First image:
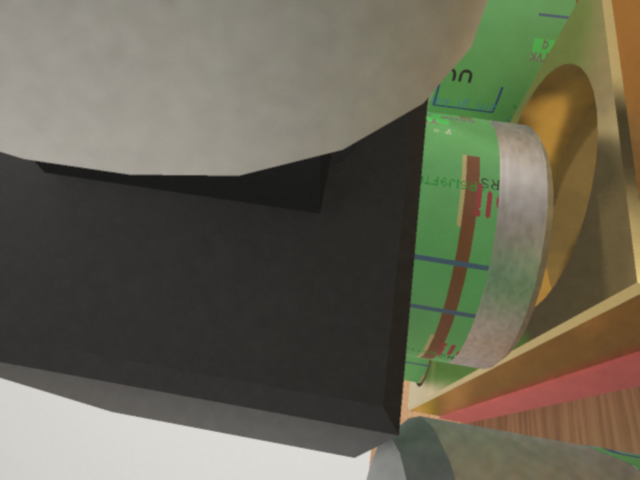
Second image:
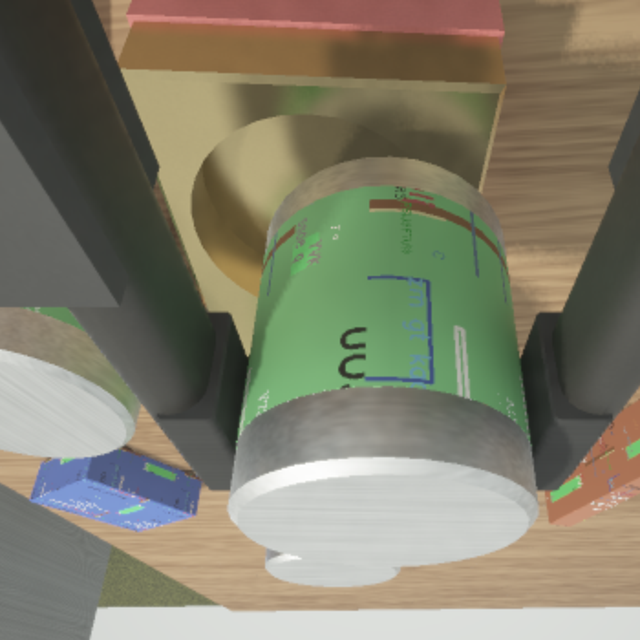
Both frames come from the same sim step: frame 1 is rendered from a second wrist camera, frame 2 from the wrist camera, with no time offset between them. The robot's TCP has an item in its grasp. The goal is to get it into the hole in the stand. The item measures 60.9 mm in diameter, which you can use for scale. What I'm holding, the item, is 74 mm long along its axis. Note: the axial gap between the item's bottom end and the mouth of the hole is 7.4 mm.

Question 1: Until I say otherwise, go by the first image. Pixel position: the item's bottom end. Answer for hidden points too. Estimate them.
x=502, y=248
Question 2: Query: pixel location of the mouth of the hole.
x=531, y=191
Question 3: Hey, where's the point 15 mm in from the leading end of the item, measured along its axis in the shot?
x=443, y=239
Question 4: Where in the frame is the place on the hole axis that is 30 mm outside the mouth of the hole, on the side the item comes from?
x=419, y=176
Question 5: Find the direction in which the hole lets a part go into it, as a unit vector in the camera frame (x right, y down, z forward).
[0.99, 0.15, -0.08]
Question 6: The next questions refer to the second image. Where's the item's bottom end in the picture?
x=385, y=258
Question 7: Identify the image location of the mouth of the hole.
x=318, y=234
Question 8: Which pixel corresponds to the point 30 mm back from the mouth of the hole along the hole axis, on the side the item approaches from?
x=311, y=323
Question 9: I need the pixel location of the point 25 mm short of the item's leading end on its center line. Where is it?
x=384, y=334
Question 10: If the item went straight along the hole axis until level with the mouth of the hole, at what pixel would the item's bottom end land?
x=385, y=238
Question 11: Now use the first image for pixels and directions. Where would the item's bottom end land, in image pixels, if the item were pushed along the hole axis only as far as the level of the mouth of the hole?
x=532, y=252
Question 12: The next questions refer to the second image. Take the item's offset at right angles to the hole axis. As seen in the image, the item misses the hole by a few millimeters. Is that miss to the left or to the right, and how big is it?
To the right, 18 mm
